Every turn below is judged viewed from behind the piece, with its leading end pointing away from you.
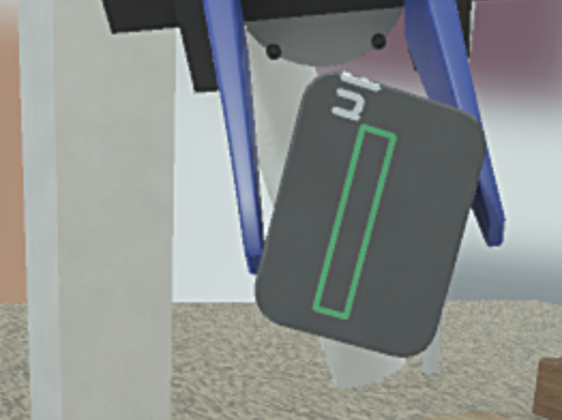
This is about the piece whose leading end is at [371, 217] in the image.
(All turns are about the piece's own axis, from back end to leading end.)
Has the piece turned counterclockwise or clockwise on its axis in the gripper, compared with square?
counterclockwise
